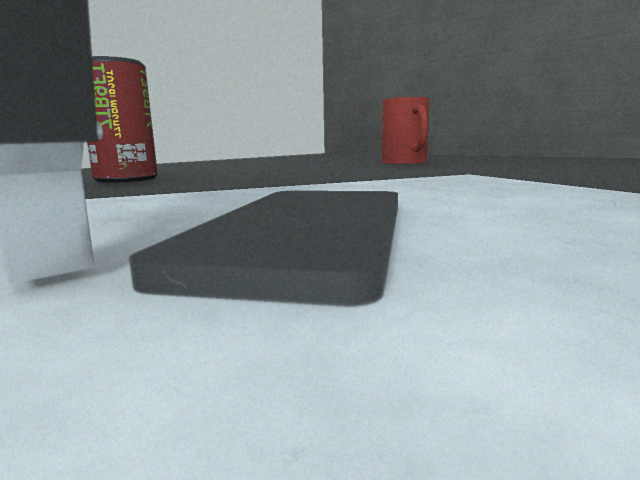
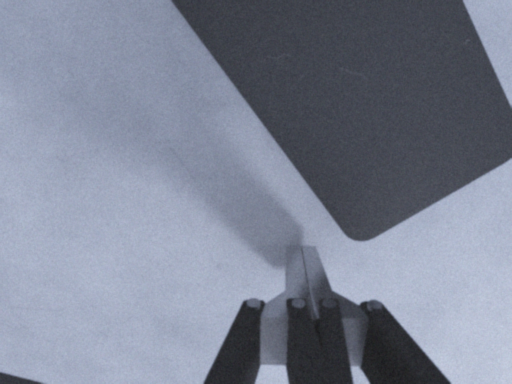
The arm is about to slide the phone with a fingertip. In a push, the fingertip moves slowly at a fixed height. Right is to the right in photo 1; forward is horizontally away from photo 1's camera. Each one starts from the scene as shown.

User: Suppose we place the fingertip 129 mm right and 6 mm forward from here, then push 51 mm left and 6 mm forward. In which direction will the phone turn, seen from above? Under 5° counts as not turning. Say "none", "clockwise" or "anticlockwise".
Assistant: clockwise

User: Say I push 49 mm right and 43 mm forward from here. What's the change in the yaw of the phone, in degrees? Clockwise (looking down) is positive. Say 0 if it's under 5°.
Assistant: -11

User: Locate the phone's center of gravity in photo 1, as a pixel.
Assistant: (307, 224)

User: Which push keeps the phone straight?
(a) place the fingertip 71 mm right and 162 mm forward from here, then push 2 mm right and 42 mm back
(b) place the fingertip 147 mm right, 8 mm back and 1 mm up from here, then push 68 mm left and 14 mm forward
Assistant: (a)

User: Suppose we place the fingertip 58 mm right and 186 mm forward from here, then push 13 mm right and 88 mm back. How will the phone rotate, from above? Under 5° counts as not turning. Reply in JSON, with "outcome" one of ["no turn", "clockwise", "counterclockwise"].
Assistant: {"outcome": "no turn"}

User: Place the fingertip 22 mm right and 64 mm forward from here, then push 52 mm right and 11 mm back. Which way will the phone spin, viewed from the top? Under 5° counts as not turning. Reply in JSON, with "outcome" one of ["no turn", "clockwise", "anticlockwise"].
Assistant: {"outcome": "anticlockwise"}

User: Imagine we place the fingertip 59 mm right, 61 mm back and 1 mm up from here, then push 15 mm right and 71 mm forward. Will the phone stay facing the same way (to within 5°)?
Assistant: Yes

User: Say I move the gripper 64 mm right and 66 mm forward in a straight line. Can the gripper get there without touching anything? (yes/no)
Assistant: no

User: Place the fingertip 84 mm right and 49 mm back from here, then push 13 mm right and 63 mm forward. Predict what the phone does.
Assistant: It slides, and turns counterclockwise by about 10° (seen from above).

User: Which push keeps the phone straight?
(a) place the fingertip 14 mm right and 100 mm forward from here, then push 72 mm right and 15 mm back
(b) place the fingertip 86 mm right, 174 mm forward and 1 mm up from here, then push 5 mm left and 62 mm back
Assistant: (b)
